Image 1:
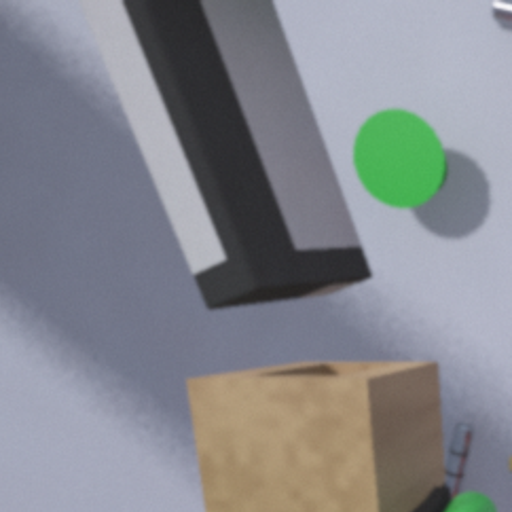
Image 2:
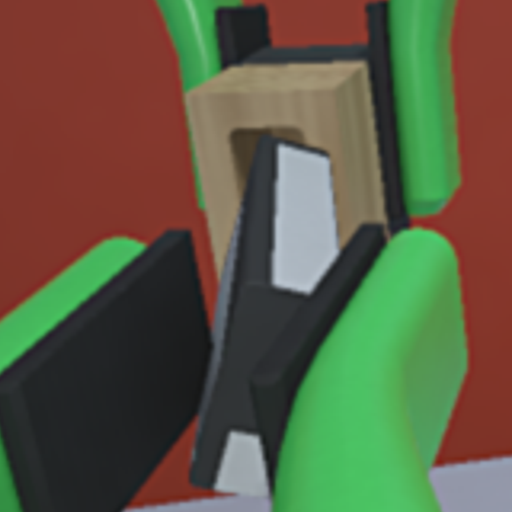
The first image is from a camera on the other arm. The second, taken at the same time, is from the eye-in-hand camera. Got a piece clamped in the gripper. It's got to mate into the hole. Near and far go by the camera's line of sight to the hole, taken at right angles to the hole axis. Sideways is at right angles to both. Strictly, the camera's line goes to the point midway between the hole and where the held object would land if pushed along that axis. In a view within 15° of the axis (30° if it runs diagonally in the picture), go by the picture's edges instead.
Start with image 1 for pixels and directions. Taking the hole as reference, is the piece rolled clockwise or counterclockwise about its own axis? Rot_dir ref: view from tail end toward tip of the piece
clockwise
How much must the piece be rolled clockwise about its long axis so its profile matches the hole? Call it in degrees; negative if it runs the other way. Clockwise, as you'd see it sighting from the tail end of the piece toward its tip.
-23
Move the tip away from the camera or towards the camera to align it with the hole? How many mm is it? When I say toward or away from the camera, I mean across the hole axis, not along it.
away, 0.1 mm
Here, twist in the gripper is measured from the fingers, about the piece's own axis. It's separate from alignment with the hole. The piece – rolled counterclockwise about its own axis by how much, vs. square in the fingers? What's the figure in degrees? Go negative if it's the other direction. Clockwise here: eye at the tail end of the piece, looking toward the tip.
-23
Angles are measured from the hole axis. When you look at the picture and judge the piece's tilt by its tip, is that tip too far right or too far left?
The tip is too far right.
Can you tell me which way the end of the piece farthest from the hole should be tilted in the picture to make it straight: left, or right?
Right
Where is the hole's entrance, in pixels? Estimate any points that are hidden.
(331, 368)
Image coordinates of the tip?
(296, 292)
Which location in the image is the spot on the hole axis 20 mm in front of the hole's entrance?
(307, 127)
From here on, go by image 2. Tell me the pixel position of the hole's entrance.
(277, 203)
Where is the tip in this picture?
(275, 214)
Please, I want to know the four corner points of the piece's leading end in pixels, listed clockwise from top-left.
(259, 132), (331, 151), (290, 293), (220, 277)
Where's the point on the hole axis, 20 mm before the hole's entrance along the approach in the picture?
(200, 280)
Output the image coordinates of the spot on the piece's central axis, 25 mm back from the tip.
(270, 318)
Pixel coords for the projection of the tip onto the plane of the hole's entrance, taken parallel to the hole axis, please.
(296, 192)
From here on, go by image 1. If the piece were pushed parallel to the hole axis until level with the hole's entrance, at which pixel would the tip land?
(304, 369)
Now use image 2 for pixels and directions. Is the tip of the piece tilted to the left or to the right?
The tip is tilted to the left.
